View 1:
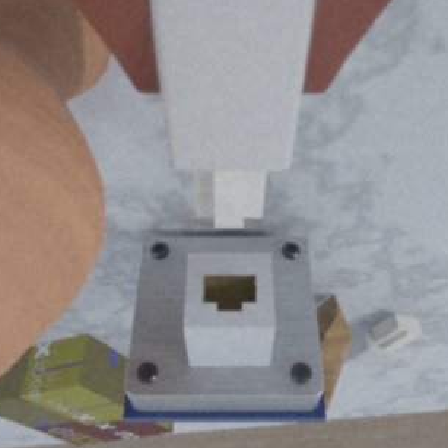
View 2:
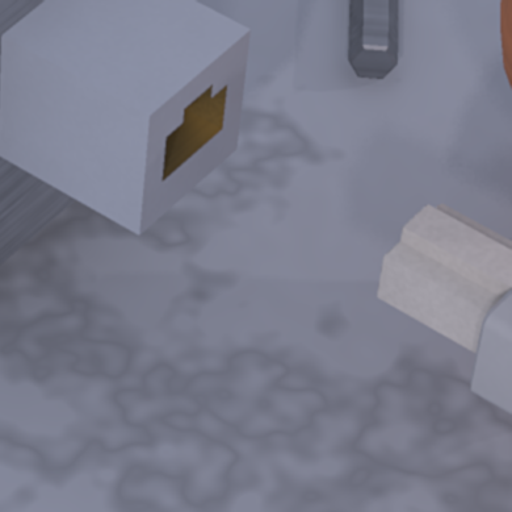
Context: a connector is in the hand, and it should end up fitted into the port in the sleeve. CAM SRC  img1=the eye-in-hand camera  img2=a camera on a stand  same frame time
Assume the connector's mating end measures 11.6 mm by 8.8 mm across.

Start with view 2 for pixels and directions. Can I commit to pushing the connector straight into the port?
Yes. It's lined up and straight, so push it straight in.
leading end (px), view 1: (229, 204)
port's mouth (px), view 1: (229, 288)
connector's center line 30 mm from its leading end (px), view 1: (231, 63)
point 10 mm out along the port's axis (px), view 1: (229, 265)
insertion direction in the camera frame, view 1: [0.00, 0.61, 0.79]
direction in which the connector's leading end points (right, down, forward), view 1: [-0.01, 0.62, 0.79]
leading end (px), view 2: (407, 249)
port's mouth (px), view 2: (194, 133)
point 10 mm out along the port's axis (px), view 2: (262, 170)
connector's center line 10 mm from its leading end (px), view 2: (481, 289)
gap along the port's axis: 30.5 mm
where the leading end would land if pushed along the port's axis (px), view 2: (194, 133)
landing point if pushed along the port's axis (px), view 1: (229, 288)
